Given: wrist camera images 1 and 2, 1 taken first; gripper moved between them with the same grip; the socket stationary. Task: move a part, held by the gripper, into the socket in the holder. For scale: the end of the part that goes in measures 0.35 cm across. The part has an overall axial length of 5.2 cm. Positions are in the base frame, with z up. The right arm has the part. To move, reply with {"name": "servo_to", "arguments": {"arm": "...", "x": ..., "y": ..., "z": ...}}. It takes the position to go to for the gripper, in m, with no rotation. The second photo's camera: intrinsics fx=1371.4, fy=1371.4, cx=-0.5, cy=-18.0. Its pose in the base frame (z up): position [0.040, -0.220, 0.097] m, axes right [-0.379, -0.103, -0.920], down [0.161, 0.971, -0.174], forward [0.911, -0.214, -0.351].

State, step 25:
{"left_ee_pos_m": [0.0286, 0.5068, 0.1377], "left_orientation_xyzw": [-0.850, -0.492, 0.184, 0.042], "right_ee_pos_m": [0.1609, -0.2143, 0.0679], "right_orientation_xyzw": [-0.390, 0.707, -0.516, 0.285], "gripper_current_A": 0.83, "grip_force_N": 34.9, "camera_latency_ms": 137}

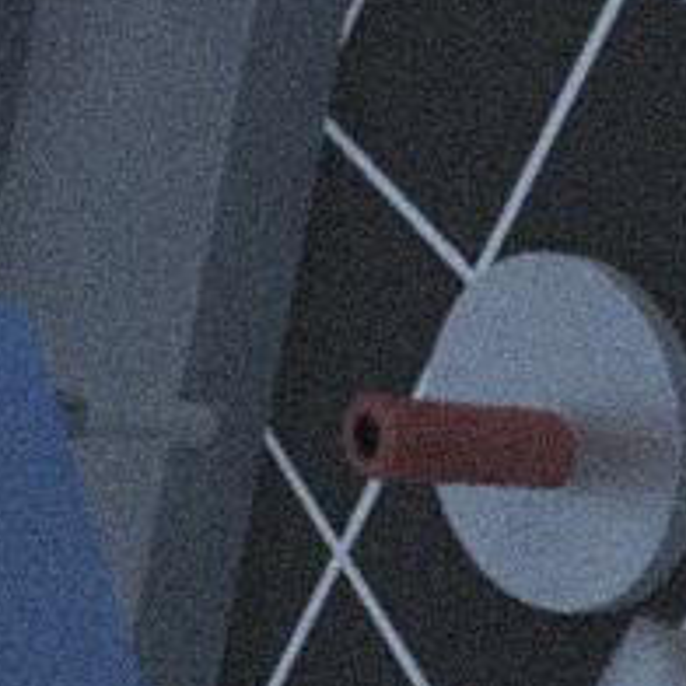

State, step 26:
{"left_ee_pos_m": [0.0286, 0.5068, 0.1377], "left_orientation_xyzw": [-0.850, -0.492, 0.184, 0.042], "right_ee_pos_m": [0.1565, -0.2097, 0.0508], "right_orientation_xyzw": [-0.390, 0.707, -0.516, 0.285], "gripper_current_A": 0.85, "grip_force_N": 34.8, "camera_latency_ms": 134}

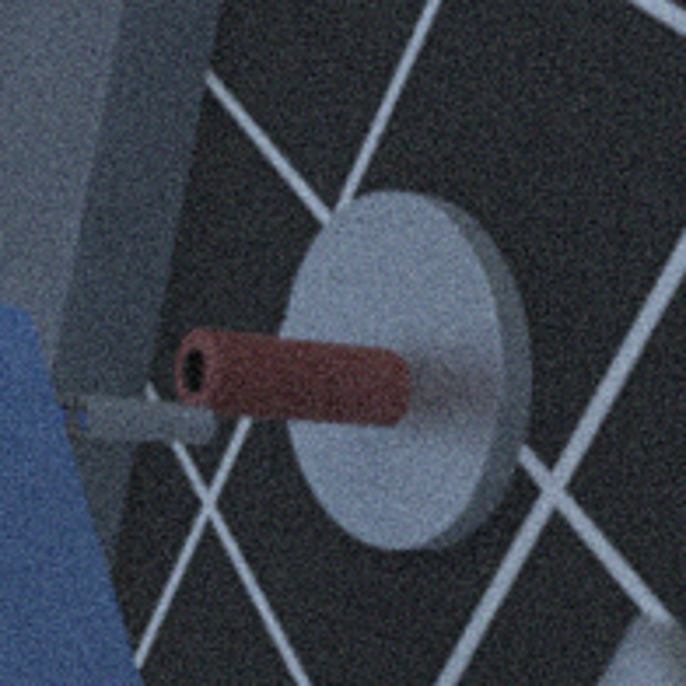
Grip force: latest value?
34.8 N

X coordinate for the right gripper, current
0.1565

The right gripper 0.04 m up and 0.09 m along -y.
{"name": "servo_to", "arguments": {"arm": "right", "x": 0.1565, "y": -0.2997, "z": 0.0908}}
